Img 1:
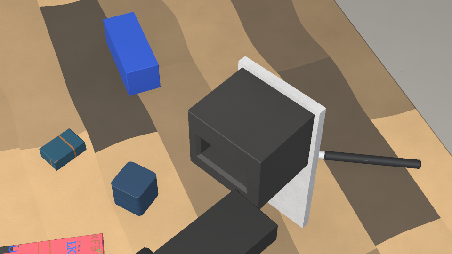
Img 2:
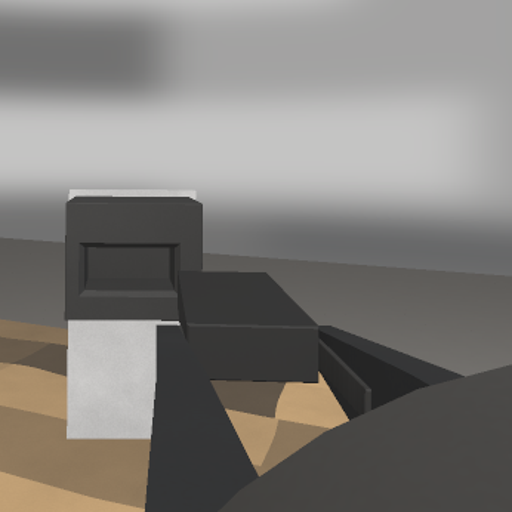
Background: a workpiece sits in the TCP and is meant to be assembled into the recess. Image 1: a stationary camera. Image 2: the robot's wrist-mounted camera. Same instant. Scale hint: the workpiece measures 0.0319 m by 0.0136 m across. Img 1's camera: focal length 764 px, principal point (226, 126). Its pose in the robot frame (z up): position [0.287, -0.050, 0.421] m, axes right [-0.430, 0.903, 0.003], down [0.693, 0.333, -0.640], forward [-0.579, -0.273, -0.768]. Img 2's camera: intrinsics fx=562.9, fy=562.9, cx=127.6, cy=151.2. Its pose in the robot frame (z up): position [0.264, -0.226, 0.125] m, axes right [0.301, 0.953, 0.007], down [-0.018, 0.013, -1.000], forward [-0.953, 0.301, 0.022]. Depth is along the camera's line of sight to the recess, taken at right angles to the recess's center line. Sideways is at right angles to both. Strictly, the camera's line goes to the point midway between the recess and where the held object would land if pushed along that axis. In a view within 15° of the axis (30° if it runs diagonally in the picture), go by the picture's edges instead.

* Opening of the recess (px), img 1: (220, 163)
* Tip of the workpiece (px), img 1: (256, 213)
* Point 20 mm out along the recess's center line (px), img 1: (195, 185)
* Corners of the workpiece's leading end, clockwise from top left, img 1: (235, 189), (277, 224), (276, 237), (235, 202)
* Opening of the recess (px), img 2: (129, 270)
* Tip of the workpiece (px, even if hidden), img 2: (221, 290)
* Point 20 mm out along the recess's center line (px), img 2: (130, 281)
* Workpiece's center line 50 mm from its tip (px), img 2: (241, 330)
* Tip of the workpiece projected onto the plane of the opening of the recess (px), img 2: (217, 284)
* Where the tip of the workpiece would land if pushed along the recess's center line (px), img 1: (266, 203)
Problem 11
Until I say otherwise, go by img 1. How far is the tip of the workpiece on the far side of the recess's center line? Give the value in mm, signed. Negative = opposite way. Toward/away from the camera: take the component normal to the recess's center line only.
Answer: -9.1
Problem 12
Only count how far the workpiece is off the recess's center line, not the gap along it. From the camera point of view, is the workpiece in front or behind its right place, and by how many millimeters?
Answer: In front, 9.1 mm
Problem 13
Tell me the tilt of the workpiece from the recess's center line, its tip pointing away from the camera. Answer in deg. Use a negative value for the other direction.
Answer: -1.5
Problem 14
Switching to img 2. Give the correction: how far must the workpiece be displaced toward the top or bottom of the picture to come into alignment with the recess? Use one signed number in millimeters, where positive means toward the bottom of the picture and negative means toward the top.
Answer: -5.7 mm
